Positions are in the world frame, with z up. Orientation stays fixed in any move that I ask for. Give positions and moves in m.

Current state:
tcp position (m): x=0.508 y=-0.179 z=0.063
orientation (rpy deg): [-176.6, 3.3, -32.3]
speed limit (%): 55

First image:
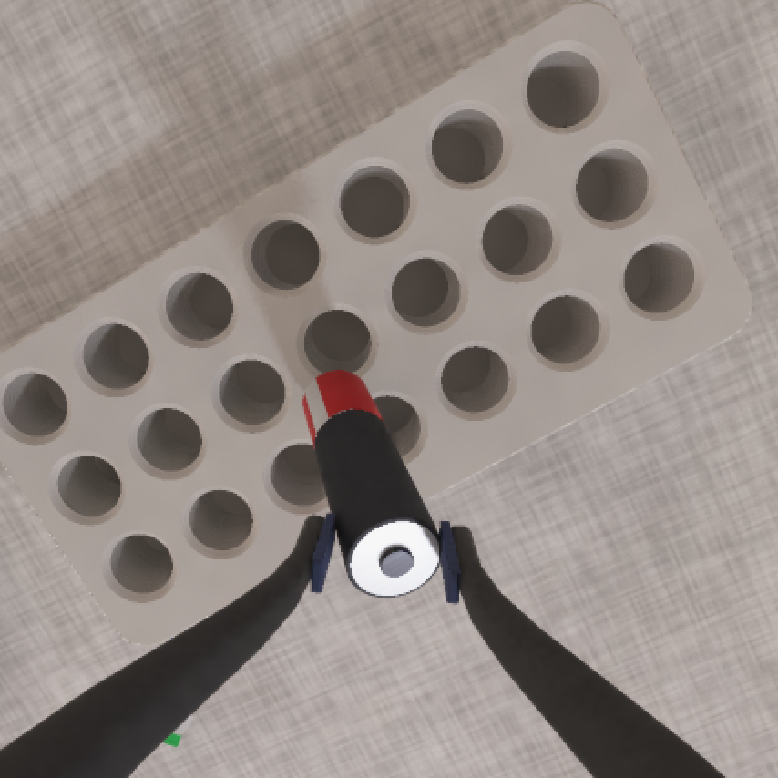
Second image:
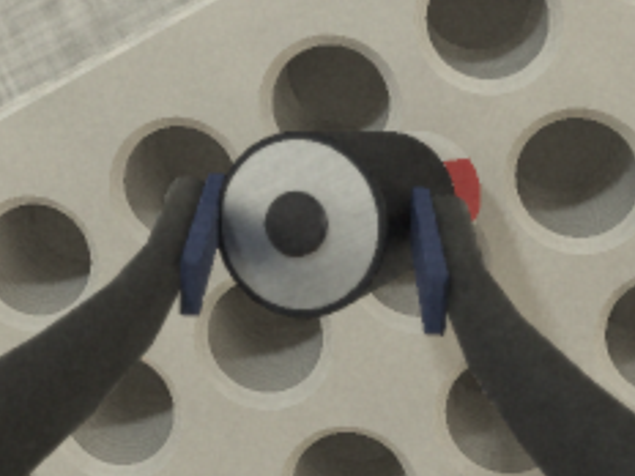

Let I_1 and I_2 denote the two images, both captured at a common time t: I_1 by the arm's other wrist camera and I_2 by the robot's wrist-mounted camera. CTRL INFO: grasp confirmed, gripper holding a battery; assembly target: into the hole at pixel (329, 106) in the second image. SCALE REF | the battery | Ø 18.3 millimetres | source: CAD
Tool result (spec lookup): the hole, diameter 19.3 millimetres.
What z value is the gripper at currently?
0.063

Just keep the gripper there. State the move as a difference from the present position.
x=0.000 y=0.000 z=0.000

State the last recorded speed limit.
55%
